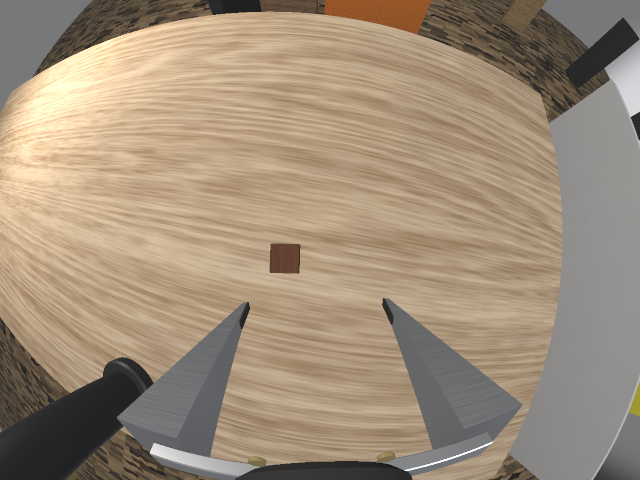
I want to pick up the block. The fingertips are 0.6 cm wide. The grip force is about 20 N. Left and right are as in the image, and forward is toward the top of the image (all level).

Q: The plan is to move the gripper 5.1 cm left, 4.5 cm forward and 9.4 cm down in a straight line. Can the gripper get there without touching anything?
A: No.
